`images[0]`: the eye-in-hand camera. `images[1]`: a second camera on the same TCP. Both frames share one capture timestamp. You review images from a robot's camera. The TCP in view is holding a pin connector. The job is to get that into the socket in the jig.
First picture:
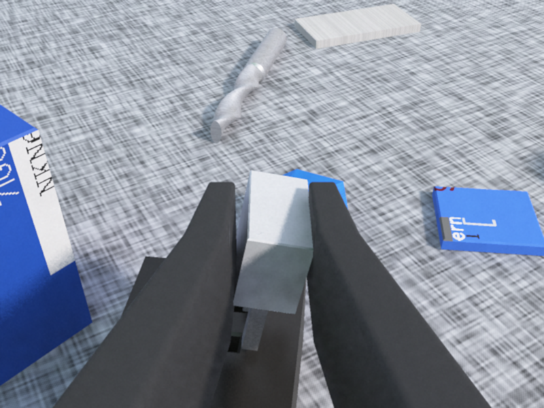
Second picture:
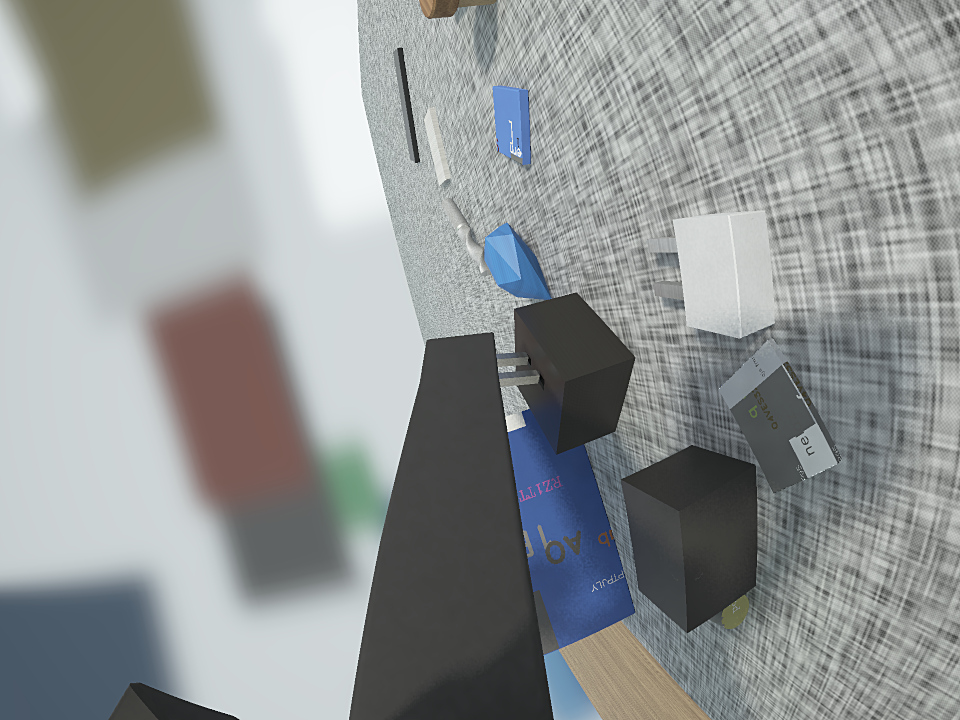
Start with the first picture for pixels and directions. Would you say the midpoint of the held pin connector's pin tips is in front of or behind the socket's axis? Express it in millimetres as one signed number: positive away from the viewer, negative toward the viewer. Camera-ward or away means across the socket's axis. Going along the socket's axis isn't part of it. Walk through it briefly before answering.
The first picture: leading end at (250, 324), socket at (233, 321)
The second picture: leading end at (531, 367), socket at (534, 369)
Let g be the gap along the axis, d the offset away from the first picture's camera, and s the offset to the right in the first picture
s ≈ 3.9 mm
In the first picture it looks -1.0 mm out along the axis: 0.64 g + 0.76 d - 0.02 s = -1.0
In the second picture it looks 0.6 mm out along the axis: 0.95 g + 0.24 d - 0.18 s = 0.6
Solving: g = 2.1 mm, d = -3.0 mm
Final answer: -3.0

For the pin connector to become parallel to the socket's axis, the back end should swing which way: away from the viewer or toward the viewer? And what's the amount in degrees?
4 degrees toward

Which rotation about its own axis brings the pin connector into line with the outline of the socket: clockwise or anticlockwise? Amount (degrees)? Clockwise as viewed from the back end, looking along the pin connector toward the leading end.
7 degrees clockwise

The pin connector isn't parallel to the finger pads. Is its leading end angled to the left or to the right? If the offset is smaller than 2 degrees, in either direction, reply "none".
left
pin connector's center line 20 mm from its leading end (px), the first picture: (266, 260)
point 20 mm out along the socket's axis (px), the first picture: (229, 262)
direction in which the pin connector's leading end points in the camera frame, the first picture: [-0.20, 0.81, 0.55]
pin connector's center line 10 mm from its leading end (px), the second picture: (506, 369)
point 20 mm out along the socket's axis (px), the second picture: (485, 385)
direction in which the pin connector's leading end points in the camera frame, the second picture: [0.97, -0.07, 0.25]
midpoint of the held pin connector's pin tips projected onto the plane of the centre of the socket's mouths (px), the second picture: (536, 365)
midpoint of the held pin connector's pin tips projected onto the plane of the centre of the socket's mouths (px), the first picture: (250, 330)

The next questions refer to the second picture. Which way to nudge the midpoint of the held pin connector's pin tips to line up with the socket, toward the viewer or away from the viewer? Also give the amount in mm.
4.8 mm away

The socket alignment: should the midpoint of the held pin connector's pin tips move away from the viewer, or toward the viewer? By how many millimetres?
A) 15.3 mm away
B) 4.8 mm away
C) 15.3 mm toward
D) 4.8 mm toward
B

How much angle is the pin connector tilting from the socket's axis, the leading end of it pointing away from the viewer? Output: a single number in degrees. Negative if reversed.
4

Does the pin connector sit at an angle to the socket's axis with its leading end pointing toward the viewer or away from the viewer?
away
